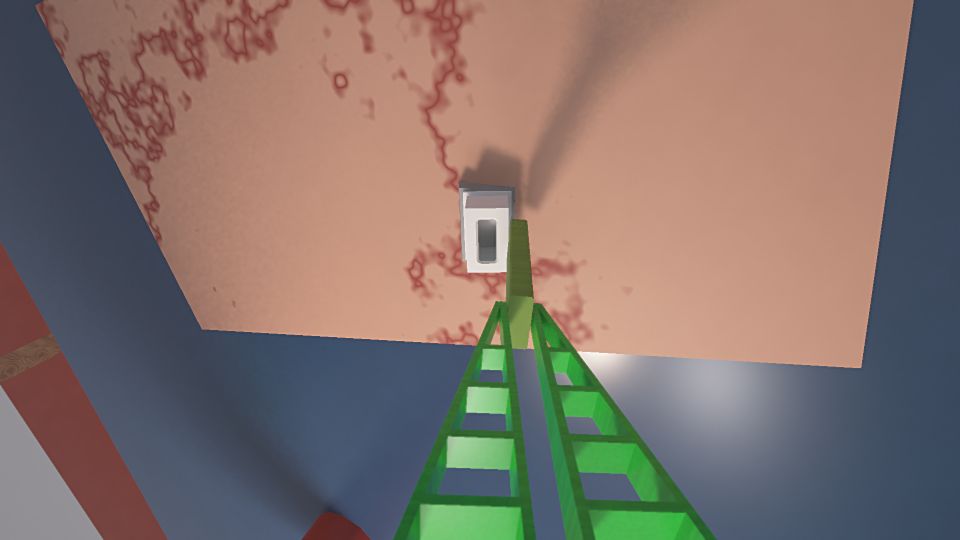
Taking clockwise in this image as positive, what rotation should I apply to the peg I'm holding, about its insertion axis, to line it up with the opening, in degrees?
-4.8°

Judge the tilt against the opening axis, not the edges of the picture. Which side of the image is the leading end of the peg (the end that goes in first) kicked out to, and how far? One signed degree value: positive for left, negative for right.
-2.3°

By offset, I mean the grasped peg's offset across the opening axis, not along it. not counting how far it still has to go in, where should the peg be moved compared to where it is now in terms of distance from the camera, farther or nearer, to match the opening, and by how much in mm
farther, 1.6 mm

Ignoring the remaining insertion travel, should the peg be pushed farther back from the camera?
Yes.

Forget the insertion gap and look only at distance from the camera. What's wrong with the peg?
Too close to the camera.

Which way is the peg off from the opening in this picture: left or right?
right
